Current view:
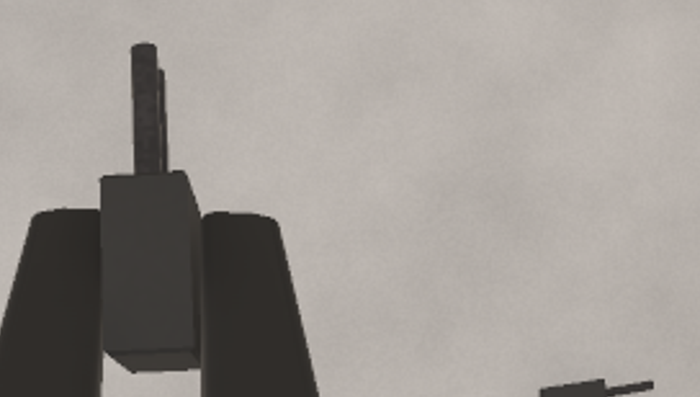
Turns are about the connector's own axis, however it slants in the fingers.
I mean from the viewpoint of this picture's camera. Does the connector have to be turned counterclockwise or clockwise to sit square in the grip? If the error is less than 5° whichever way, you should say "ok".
clockwise
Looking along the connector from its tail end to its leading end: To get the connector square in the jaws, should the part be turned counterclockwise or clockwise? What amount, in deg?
clockwise, 7.4°
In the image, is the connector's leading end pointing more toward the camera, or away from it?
away
